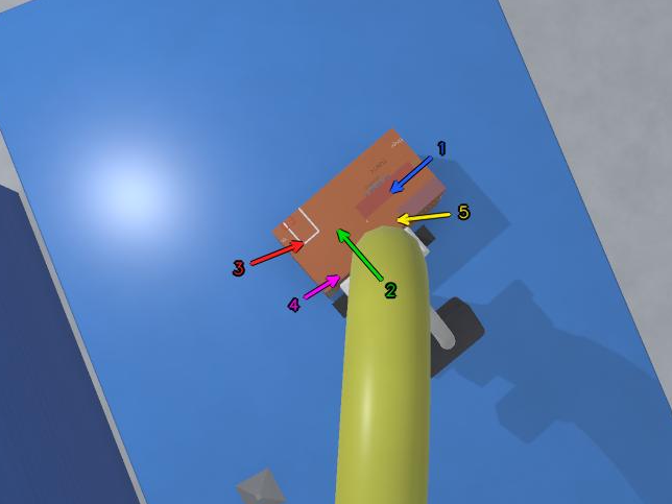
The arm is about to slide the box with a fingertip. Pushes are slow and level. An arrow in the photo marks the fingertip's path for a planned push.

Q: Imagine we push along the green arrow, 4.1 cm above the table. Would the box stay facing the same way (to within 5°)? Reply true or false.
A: false
